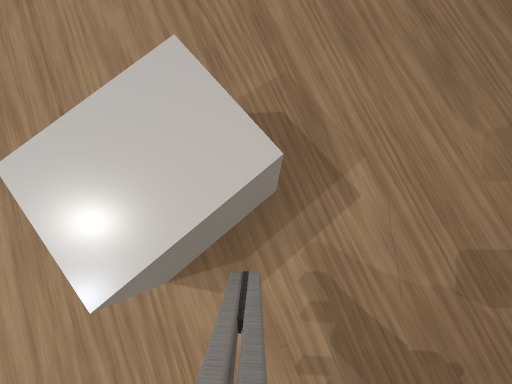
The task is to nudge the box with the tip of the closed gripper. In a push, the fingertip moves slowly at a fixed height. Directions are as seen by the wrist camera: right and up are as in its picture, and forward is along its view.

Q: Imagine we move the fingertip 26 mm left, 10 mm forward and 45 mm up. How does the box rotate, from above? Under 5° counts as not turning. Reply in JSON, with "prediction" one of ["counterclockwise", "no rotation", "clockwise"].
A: {"prediction": "counterclockwise"}
